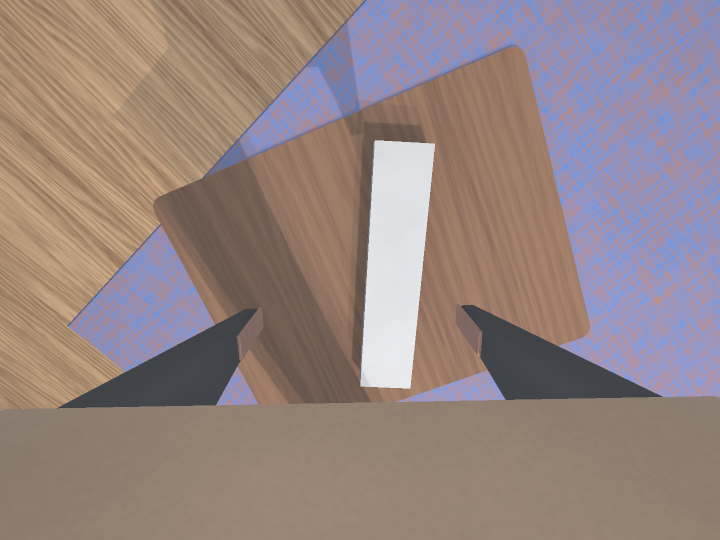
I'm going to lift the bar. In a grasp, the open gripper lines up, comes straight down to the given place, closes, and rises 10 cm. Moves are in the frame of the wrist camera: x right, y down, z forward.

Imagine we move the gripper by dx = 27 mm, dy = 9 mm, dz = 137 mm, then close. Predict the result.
It's held firmly, and lifts cleanly.
